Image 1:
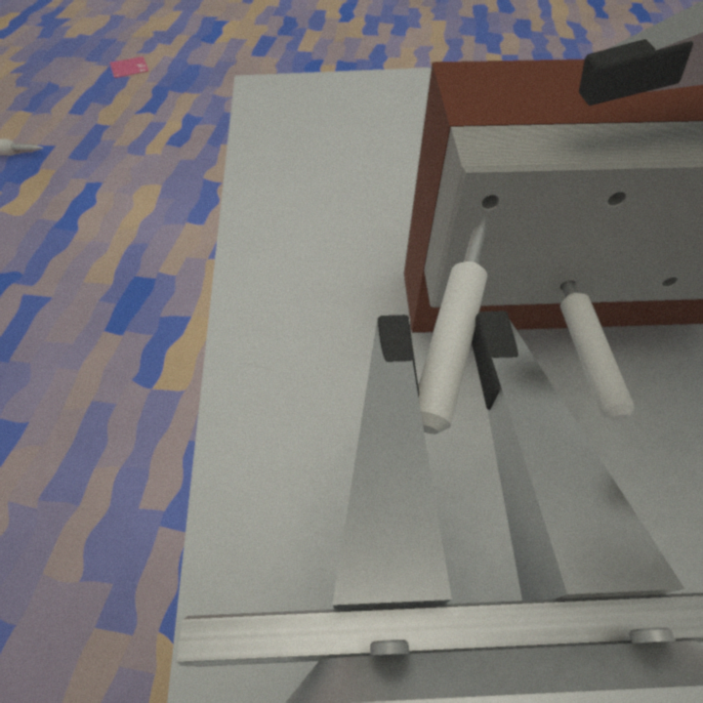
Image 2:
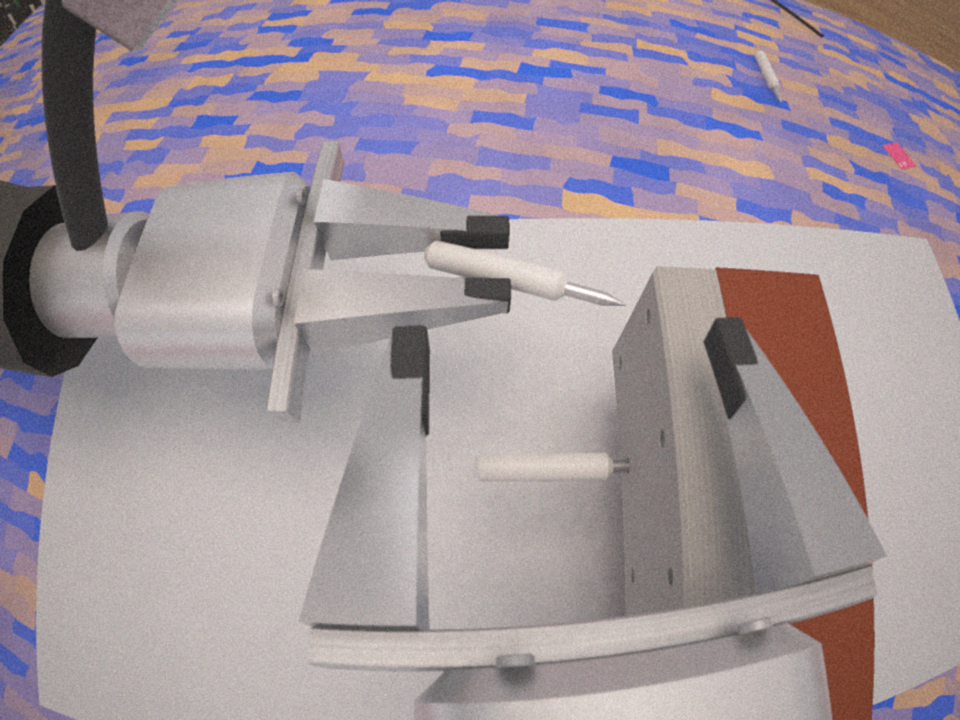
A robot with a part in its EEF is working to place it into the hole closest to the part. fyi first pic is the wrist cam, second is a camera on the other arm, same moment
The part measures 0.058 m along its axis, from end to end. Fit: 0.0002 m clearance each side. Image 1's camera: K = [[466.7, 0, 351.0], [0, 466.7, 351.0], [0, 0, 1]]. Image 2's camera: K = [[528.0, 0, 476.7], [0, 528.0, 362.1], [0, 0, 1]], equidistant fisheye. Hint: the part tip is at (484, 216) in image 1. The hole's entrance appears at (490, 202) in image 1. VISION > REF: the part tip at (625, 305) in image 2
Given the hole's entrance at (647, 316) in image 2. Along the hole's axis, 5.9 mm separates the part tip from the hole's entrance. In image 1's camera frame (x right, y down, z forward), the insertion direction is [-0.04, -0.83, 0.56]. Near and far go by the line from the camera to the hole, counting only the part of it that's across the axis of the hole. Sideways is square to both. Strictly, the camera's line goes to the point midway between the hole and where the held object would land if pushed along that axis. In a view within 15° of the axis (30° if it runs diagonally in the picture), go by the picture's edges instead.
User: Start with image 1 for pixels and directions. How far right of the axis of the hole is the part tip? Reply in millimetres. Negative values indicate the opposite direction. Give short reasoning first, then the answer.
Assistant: Tip at (484, 216), hole at (490, 202)
Gap along the axis ≈ 5.9 mm
Pushed straight in, it lands at (479, 201)
Its miss has a component of 9.9 px left
Scale that way ≈ 4.12 px/mm
Offset = 9.9 / 4.12 = 2.4 mm
Answer: -2.4
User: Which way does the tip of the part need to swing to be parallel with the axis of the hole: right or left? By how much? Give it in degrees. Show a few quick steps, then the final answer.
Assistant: Tip at (484, 216)
50 mm back along its center line: (437, 392)
If it were straight, that would be at (535, 390)
The difference has a component of 94.3 px left
At about 5.15 px/mm, that's 94.3 / 5.15 = 18.3 mm
Its tail end leans asin(18.3 / 50) = 21° that way, so its tip points right
Answer: left, 21°
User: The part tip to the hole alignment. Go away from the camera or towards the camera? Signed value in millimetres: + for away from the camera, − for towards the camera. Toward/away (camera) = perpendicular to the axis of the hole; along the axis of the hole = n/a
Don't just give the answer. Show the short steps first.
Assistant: Image 1: tip at (484, 216), hole at (490, 202)
Image 2: tip at (625, 305), hole at (647, 316)
Let g be the gap along the axis, d the offset away from image 1's camera, and s the offset to the right in image 1
s ≈ -2.4 mm
In image 1 it looks 2.6 mm out along the axis: 0.67 g + 0.74 d + 0.01 s = 2.6
In image 2 it looks 5.9 mm out along the axis: 0.96 g + 0.17 d - 0.24 s = 5.9
Solving: g = 5.9 mm, d = -1.8 mm
Answer: 1.8
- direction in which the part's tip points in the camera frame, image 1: [0.31, -0.85, 0.43]
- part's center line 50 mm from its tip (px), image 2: (453, 259)
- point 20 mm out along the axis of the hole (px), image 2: (574, 315)
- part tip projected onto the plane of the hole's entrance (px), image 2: (646, 305)
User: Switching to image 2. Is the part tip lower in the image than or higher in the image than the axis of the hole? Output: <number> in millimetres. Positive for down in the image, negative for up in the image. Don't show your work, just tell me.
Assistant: -2.8
